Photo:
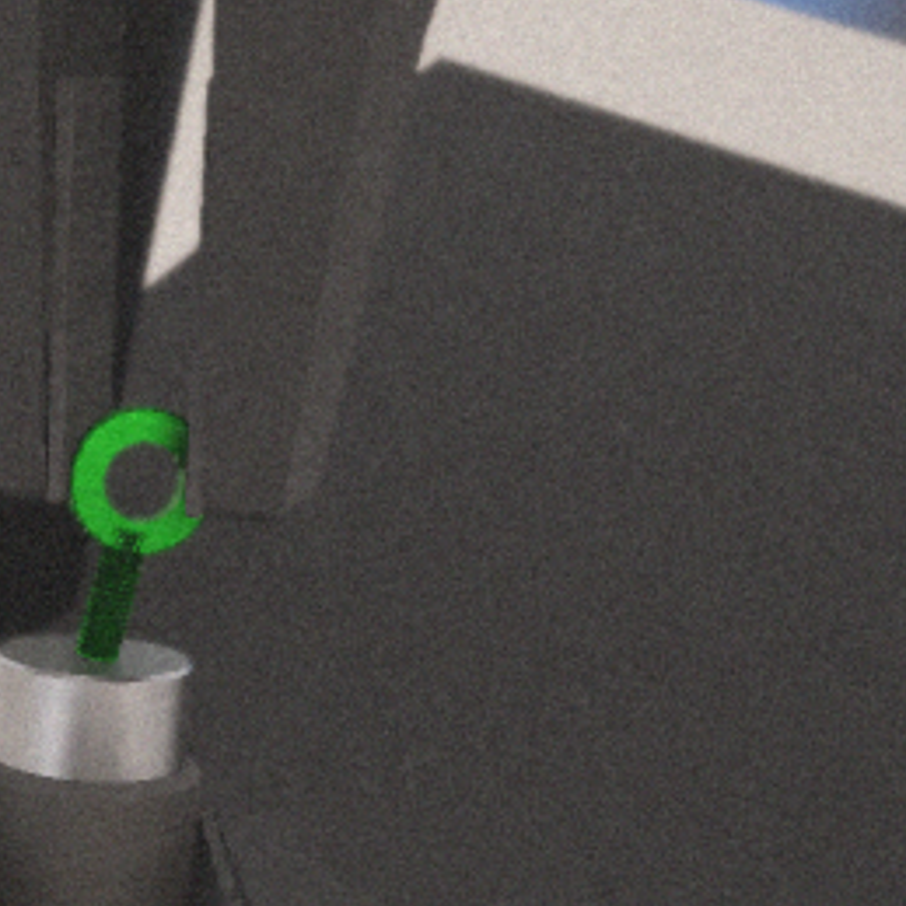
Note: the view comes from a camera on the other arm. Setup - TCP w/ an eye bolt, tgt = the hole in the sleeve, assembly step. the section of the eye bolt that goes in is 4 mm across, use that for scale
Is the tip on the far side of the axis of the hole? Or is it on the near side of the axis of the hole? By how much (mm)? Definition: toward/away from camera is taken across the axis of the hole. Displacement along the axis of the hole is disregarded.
Near side, 2.7 mm
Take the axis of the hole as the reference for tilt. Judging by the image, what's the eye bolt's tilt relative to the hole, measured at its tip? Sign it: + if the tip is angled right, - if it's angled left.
-10.2°
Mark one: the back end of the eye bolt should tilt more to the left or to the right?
left
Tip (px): [96, 656]
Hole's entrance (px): [93, 655]
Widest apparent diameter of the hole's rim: 60 px
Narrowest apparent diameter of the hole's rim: 13 px
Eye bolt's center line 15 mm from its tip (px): [140, 484]
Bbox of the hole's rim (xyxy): [63, 648, 123, 661]
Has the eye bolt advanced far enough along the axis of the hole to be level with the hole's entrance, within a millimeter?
Yes
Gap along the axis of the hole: 0.5 mm
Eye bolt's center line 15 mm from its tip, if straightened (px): [108, 480]
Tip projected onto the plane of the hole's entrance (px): [95, 661]
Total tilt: 10.2°
